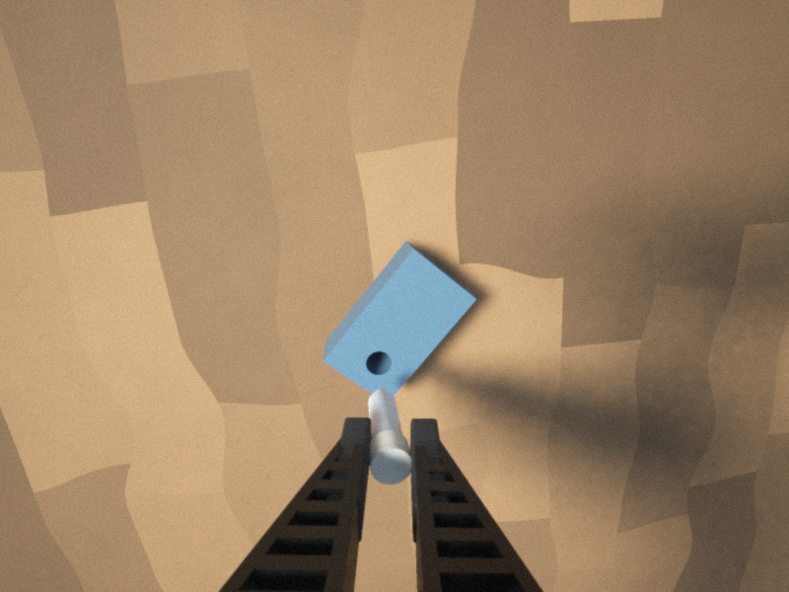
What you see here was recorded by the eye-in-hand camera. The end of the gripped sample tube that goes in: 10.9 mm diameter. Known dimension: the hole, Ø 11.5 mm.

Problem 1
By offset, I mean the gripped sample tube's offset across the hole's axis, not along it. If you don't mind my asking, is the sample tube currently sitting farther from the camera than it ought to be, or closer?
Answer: farther
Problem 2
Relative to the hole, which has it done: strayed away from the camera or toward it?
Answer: away
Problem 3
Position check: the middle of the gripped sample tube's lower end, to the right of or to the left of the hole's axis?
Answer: Left
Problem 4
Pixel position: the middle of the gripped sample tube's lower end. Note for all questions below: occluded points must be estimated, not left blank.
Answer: [380, 390]
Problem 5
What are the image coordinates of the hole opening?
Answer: [378, 363]
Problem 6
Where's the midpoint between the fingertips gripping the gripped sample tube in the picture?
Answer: [390, 434]
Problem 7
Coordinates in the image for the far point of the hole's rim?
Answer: [380, 374]
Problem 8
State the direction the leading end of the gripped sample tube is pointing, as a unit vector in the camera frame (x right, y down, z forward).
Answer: [-0.11, -0.28, 0.95]
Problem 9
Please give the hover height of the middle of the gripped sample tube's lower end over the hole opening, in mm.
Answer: 14.8
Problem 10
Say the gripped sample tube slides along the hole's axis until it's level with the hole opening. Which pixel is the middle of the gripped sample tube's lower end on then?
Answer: [378, 374]
